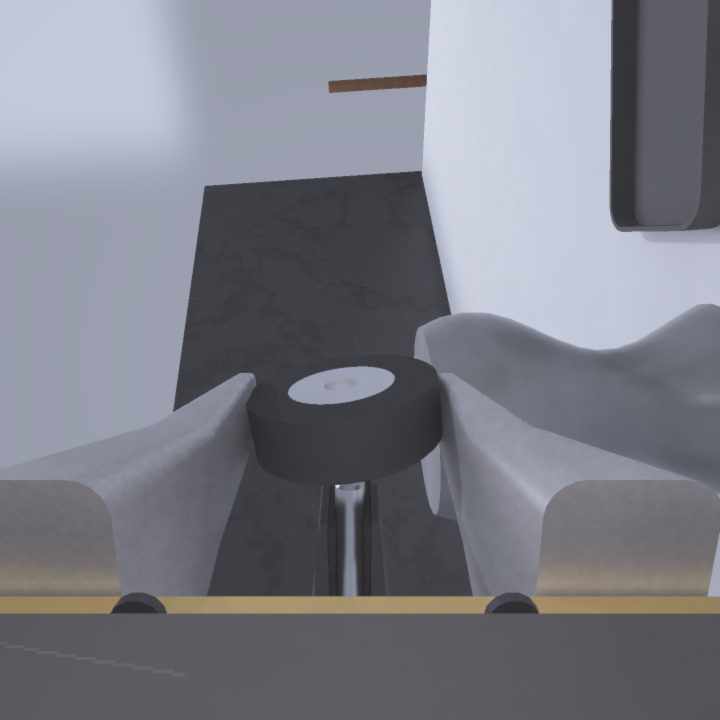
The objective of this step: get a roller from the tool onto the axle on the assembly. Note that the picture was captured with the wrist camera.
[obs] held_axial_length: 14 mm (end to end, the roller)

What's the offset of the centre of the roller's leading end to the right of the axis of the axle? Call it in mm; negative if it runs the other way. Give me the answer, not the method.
0

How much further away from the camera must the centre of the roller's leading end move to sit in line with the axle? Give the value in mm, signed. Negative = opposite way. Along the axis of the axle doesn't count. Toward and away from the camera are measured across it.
+3

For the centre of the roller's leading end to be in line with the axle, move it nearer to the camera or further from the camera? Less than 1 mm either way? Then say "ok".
Further

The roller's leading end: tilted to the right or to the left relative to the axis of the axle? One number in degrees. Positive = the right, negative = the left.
+8

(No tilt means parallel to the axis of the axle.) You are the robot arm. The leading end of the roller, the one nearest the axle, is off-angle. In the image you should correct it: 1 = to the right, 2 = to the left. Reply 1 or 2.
2
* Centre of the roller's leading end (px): [350, 441]
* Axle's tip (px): [349, 481]
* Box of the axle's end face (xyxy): [337, 475, 361, 486]
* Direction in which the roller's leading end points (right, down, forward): [0.13, 0.95, 0.29]
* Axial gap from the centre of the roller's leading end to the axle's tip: 11 mm
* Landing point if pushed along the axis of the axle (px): [350, 487]
